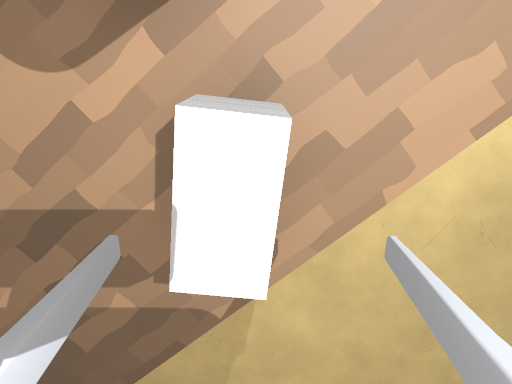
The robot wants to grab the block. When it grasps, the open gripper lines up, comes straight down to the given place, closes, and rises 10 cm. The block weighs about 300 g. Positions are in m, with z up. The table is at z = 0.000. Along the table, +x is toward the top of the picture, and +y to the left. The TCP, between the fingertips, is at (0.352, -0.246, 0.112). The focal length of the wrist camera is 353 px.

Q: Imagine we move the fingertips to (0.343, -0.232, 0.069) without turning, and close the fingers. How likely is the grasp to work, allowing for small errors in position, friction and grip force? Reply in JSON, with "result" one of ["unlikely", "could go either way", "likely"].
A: {"result": "unlikely"}

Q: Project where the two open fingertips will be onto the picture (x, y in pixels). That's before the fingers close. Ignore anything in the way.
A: (123, 219) and (323, 220)
